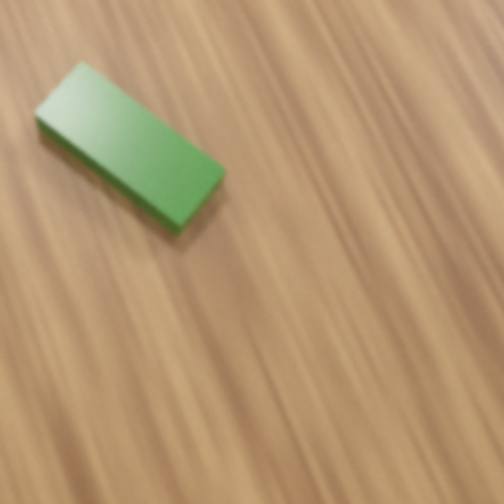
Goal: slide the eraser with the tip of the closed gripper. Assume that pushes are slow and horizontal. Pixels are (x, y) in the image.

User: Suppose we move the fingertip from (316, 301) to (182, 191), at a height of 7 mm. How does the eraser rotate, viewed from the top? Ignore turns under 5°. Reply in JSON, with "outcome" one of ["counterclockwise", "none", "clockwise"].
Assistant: {"outcome": "none"}
